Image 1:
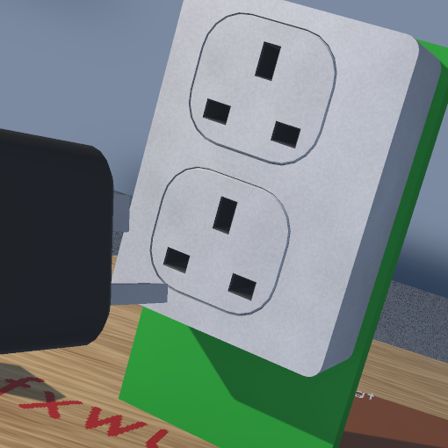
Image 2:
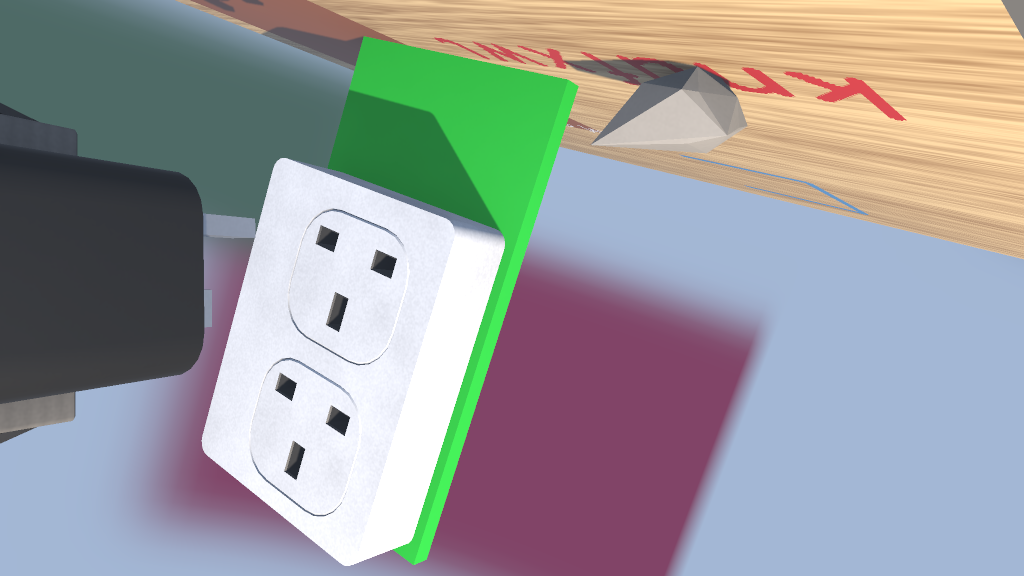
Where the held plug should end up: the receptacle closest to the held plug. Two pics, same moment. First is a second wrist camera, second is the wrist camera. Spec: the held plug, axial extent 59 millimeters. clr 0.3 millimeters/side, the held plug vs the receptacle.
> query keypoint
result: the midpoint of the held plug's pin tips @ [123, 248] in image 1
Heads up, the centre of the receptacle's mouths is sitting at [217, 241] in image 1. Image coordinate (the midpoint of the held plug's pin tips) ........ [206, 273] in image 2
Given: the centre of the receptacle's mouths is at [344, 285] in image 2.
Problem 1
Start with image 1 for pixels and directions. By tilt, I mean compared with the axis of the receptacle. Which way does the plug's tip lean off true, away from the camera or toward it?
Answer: Toward

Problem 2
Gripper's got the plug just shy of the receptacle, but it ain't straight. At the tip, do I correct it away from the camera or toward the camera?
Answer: Away

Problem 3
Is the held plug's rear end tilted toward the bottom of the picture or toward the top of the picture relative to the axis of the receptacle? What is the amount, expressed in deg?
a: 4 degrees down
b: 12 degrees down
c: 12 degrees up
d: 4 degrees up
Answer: d

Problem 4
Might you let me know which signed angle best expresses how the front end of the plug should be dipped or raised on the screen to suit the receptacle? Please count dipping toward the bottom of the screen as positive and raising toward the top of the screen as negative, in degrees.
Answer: -4°

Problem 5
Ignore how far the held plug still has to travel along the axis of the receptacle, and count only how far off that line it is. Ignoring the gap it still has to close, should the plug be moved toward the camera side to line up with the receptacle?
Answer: No

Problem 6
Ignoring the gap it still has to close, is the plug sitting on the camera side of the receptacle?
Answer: Yes

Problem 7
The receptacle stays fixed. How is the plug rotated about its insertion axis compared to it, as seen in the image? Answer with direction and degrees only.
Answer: counterclockwise 19 degrees

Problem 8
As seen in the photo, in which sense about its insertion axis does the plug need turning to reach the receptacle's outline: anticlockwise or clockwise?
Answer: clockwise
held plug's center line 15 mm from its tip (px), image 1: [61, 245]
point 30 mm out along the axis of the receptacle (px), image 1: [144, 244]
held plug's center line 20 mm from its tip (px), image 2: [123, 273]
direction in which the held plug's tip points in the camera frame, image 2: [0.38, -0.02, 0.93]
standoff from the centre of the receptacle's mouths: 39.0 mm
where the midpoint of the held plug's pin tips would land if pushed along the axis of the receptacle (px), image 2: [340, 283]
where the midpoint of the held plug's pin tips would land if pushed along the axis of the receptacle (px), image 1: [222, 242]

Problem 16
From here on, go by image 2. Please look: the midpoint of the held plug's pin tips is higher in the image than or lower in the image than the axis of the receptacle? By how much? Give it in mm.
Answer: 0.3 mm higher

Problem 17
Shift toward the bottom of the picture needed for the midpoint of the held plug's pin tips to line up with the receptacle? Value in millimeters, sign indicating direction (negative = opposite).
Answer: +0.3
